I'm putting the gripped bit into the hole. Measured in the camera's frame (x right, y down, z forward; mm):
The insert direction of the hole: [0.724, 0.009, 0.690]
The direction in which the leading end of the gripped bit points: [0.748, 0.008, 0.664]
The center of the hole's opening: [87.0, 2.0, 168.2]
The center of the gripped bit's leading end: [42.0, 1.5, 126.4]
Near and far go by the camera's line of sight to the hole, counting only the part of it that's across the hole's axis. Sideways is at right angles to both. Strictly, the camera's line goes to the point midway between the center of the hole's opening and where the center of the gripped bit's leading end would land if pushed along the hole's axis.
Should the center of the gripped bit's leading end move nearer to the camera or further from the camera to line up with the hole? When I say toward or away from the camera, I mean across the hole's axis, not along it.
Nearer
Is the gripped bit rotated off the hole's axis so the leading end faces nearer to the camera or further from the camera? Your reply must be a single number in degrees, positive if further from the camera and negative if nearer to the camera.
-2
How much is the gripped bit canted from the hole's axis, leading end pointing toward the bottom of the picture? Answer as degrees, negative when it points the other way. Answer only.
0
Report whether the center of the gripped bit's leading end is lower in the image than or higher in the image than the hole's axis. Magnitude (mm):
0.0 mm
